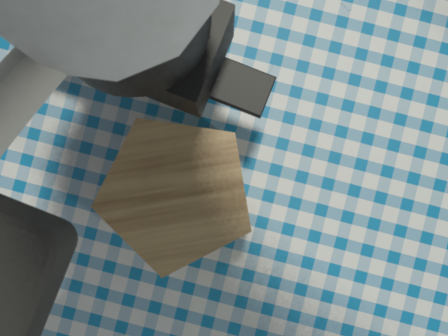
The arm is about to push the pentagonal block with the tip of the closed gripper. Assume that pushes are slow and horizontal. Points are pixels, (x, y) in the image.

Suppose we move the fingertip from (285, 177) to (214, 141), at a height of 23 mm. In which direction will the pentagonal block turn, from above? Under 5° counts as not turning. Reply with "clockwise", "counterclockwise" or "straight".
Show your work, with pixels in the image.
In the image, it goes mostly left.
The center of mass is at (179, 193).
The push's line passes above the center of mass.
Pushing left, above the center of mass, turns it counterclockwise.
Answer: counterclockwise
